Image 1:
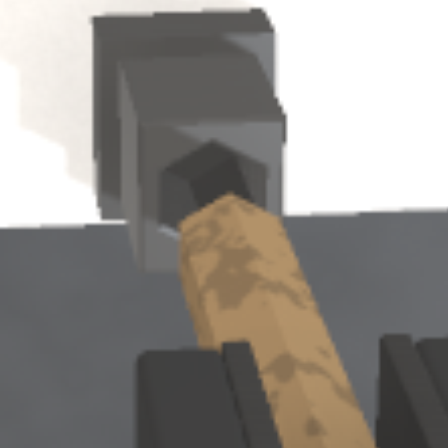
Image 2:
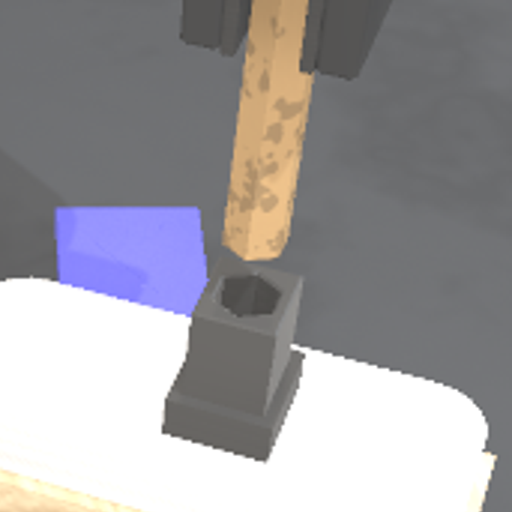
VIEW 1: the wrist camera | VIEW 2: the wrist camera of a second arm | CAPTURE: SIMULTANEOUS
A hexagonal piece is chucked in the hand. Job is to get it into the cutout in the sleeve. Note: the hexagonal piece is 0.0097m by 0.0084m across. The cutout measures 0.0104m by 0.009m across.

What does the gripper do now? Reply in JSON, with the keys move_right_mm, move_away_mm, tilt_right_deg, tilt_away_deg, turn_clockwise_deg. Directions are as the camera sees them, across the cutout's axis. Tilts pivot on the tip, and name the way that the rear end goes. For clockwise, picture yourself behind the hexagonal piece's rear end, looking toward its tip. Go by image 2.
{"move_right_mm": 0.1, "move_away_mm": 0.0, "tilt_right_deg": 0, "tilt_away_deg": 0, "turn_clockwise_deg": 0}
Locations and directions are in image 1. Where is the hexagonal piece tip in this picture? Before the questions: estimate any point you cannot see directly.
(228, 244)
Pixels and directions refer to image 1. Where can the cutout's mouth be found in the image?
(212, 197)
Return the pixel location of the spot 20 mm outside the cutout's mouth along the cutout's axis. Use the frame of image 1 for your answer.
(248, 299)
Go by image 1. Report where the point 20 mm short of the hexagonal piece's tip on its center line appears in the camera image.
(268, 358)
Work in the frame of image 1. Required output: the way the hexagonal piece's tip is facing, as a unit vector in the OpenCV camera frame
[-0.04, -0.33, 0.94]
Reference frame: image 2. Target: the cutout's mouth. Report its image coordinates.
(247, 293)
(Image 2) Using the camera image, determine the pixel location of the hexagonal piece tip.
(254, 242)
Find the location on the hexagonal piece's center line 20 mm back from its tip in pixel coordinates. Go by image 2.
(270, 128)
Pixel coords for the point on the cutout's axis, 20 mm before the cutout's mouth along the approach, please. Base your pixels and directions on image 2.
(263, 185)
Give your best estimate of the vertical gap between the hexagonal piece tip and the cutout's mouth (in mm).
9.7
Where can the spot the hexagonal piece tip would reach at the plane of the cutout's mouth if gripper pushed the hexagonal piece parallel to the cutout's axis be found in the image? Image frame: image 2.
(247, 293)
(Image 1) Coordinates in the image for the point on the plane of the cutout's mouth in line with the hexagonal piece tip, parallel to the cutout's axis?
(211, 198)
